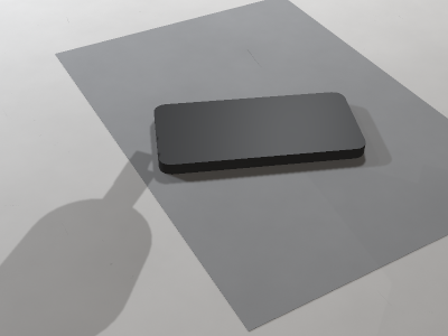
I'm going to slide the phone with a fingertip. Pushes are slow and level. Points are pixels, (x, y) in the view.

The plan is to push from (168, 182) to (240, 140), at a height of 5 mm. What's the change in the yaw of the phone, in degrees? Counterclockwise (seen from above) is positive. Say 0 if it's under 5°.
-19
